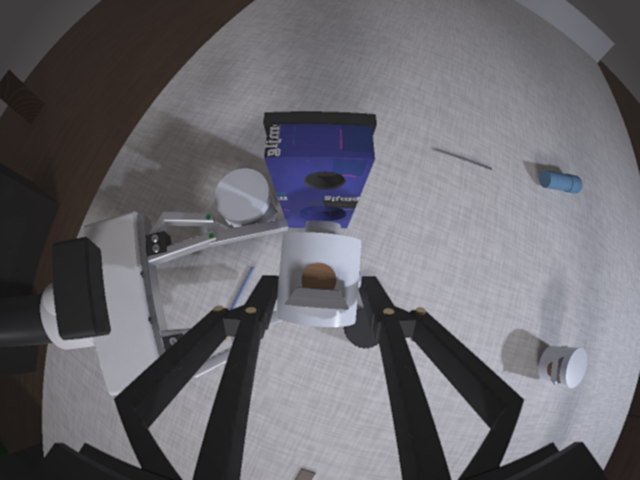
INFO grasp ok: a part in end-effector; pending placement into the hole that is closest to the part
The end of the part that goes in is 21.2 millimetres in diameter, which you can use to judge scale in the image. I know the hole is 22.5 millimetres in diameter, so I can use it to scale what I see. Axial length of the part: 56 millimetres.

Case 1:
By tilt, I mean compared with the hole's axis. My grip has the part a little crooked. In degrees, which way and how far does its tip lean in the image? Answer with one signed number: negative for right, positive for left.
-4°

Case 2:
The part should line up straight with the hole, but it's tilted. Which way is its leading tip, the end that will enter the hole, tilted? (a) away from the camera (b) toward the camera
b

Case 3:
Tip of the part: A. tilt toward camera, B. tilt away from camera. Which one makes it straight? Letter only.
B

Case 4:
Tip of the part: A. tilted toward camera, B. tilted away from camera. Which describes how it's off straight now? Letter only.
A

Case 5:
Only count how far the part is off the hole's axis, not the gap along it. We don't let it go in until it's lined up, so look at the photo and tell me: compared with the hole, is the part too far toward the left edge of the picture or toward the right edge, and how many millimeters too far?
Toward the left edge, 0.9 mm

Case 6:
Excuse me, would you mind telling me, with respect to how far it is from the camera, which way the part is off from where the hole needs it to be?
Too far from the camera
